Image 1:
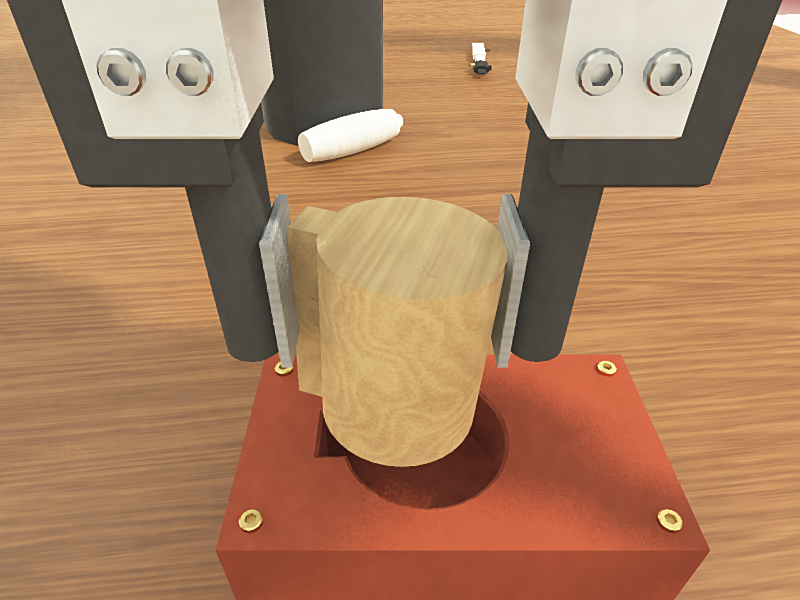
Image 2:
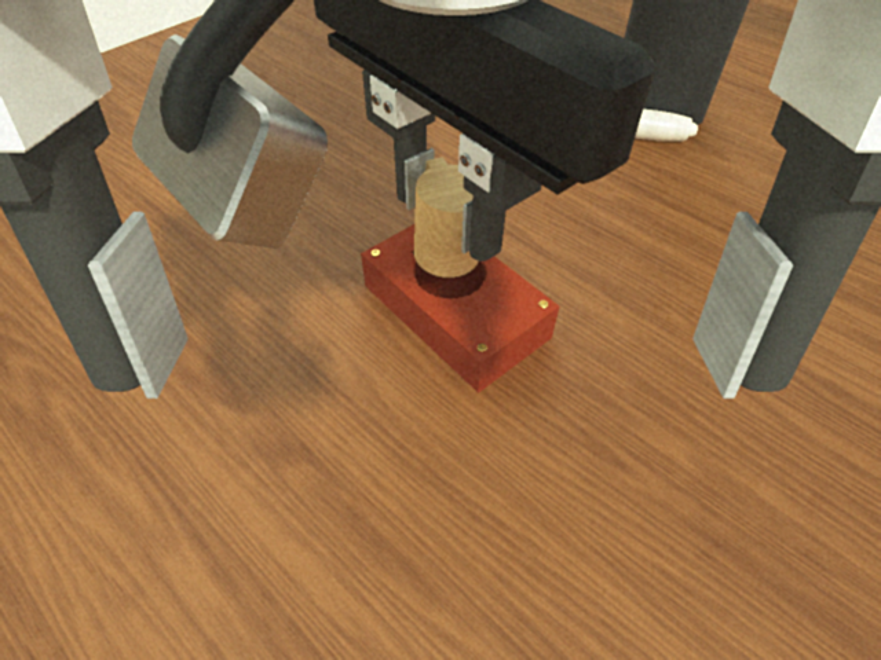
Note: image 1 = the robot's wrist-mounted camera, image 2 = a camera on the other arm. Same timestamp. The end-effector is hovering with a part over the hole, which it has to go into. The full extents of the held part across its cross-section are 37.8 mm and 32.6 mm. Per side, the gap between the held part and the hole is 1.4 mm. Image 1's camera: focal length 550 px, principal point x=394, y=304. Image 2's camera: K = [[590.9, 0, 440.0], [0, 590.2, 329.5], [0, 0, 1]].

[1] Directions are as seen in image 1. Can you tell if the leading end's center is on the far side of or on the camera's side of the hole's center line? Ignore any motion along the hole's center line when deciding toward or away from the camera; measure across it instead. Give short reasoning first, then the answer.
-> Image 1: leading end at x=398, y=402, hole at x=424, y=432
Image 2: leading end at x=446, y=252, hole at x=450, y=271
Let g be the gap along the axis, d the offset away from image 1's camera, and s the offset to the right in image 1
s ≈ -5.9 mm
In image 1 it looks 5.9 mm out along the axis: 0.61 g + 0.79 d + 0.03 s = 5.9
In image 2 it looks -1.8 mm across the axis (right is positive): 0.77 d + 0.63 s = -1.8
Solving: g = 6.7 mm, d = 2.5 mm
So: Far side

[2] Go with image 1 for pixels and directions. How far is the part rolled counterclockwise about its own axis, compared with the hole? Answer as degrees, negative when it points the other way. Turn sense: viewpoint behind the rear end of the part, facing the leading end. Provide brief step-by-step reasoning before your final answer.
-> Across its leading end, its midline runs from x=318, y=380 to x=484, y=427
Matched to the hole, that would run from x=310, y=399 to x=484, y=406
So it's rolled about 18° clockwise
So: -18

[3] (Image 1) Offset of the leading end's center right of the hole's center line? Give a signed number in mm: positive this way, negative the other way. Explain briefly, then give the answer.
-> Leading end at x=398, y=402, hole at x=424, y=432
Gap along the axis ≈ 6.7 mm
Pushed straight in, it lands at x=398, y=422
Its miss has a component of 26.5 px left
Scale that way ≈ 4.5 px/mm
Offset = 26.5 / 4.5 = 5.9 mm
So: -5.9

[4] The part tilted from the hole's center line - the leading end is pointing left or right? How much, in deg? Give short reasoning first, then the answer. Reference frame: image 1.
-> Leading end at x=398, y=402
30 mm back along its center line: x=408, y=292
If it were straight, that would be at x=399, y=293
The difference has a component of 8.8 px right
At about 5.47 px/mm, that's 8.8 / 5.47 = 1.6 mm
Its rear end leans asin(1.6 / 30) = 3° that way, so its leading end points left
So: Left, 3°

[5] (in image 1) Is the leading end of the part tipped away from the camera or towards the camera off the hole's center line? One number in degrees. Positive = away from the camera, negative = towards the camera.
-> -1
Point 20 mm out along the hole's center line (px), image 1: x=427, y=369
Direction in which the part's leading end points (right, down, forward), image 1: [-0.05, 0.79, 0.61]
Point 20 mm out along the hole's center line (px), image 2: x=450, y=241
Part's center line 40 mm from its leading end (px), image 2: x=452, y=189
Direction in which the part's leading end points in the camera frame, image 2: [-0.06, 0.60, 0.79]
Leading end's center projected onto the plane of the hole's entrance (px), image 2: x=446, y=262

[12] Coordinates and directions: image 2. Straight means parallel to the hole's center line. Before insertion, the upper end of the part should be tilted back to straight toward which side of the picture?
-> Left
